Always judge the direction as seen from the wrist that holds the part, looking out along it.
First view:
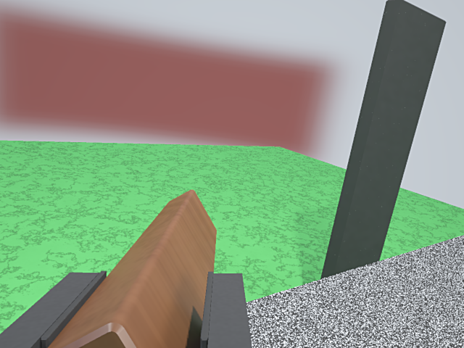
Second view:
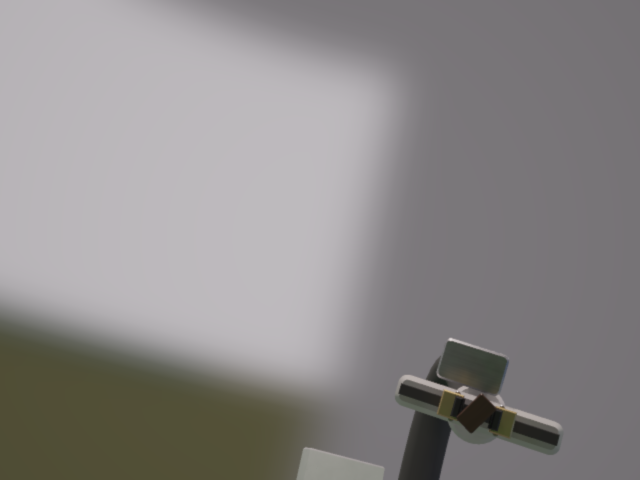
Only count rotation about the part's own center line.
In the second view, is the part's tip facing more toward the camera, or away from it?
Toward

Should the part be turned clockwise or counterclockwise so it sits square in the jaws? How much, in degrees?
Clockwise, 29.4°
